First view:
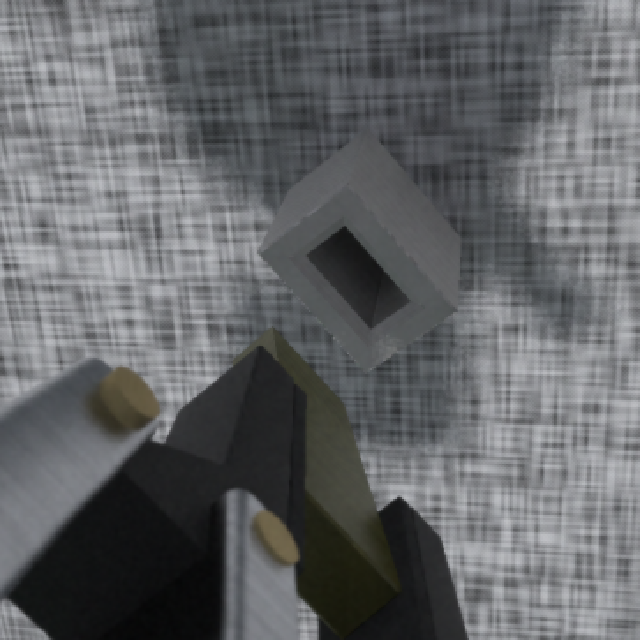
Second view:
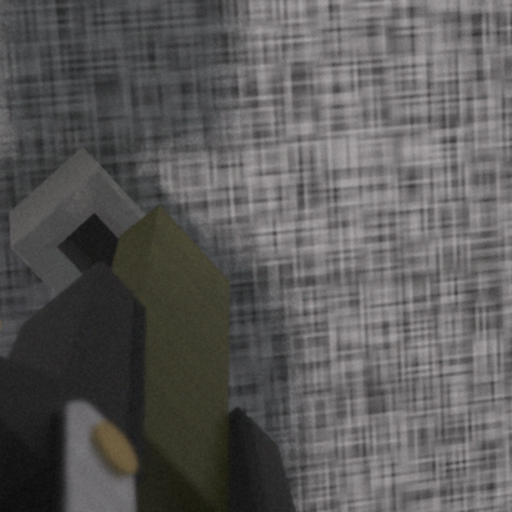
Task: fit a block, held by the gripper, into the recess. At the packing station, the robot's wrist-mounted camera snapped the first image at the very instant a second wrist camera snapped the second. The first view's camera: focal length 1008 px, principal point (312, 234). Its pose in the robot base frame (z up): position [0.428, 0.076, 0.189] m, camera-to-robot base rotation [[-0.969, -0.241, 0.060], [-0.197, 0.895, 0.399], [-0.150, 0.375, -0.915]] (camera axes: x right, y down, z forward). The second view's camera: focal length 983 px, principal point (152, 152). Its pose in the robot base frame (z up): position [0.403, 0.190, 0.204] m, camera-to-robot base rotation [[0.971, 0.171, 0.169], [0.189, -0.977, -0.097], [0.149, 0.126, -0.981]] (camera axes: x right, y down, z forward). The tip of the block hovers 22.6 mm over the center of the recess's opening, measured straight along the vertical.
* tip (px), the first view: (288, 381)
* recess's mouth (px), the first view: (357, 282)
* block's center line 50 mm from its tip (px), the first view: (315, 537)
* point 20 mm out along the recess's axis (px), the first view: (342, 337)
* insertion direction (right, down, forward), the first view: [0.15, -0.37, 0.91]
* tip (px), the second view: (175, 257)
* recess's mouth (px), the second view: (109, 267)
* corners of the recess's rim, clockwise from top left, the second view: (57, 249), (95, 214), (160, 285), (123, 319)
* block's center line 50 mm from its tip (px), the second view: (149, 451)
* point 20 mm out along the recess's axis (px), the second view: (123, 297)
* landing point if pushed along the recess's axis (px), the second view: (153, 228)
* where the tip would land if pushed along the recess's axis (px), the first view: (310, 315)
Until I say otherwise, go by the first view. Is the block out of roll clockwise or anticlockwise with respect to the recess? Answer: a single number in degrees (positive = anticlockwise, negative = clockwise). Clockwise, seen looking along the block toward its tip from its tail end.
0
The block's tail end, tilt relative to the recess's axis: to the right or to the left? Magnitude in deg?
right, 10°
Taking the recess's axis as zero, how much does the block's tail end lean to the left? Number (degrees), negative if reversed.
-10
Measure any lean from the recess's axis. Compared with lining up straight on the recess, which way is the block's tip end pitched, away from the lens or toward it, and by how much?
Away from the lens, 15°
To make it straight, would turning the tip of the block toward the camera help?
Yes
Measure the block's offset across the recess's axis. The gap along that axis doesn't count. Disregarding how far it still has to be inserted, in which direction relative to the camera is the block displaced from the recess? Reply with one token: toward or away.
away
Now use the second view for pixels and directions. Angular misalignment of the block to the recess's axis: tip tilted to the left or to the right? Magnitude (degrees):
right, 13°
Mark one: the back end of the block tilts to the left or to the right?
left
